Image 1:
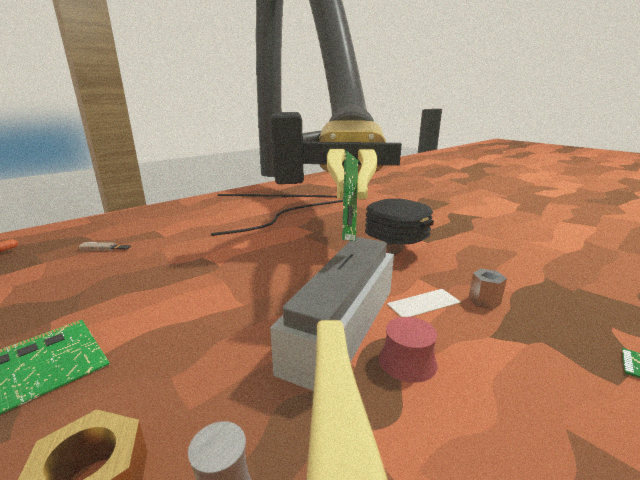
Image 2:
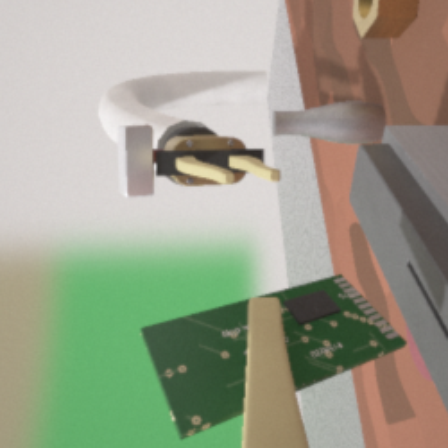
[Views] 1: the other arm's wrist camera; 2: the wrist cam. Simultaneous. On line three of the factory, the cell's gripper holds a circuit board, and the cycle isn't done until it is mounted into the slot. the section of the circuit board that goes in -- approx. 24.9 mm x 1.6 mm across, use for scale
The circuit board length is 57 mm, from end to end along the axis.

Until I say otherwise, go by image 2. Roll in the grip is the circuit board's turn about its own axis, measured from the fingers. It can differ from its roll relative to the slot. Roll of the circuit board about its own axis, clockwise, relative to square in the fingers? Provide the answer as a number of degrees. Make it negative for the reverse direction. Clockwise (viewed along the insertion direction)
19

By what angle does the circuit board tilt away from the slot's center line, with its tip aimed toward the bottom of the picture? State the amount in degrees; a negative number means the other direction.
-11

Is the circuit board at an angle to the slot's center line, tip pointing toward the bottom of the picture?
no

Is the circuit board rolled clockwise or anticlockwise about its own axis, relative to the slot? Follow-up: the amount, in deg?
anticlockwise, 2°

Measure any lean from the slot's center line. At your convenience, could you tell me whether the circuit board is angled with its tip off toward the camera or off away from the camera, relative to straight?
Away

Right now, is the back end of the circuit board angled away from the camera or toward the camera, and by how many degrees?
Toward the camera, 22 degrees
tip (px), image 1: (349, 240)
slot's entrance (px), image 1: (345, 261)
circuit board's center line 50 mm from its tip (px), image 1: (351, 165)
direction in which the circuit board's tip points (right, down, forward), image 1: [-0.03, 1.00, -0.03]
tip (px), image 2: (371, 307)
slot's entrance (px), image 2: (425, 296)
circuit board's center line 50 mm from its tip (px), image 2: (189, 367)
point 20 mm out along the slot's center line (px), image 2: (351, 299)
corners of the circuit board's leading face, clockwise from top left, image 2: (341, 273), (407, 341), (405, 346), (340, 278)
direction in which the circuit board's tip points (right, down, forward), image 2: [0.87, -0.08, 0.49]
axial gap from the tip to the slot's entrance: 15.0 mm
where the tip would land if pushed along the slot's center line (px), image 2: (426, 304)
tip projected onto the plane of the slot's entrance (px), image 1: (348, 260)

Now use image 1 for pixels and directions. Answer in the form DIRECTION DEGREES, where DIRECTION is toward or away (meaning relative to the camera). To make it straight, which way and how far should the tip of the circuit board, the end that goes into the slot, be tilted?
away 25
